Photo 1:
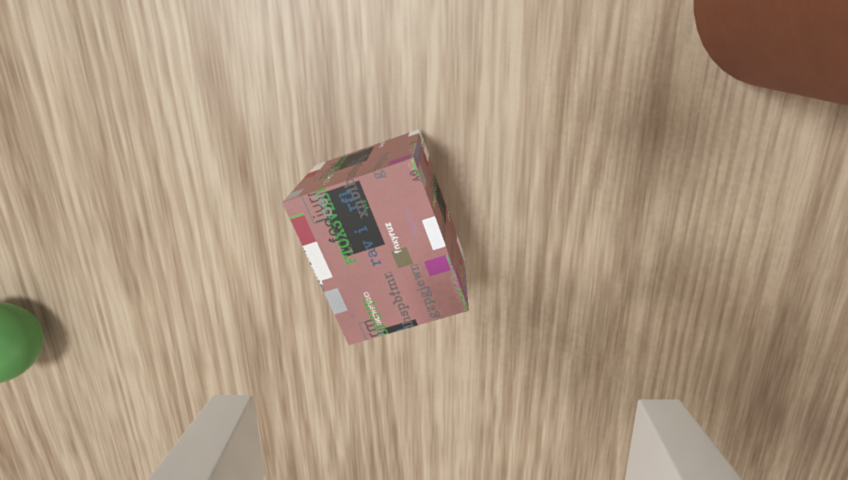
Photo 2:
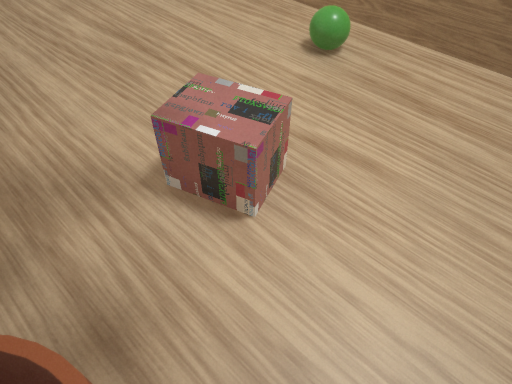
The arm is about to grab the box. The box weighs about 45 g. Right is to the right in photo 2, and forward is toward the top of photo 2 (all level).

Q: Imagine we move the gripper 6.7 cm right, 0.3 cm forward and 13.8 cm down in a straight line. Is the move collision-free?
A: Yes.
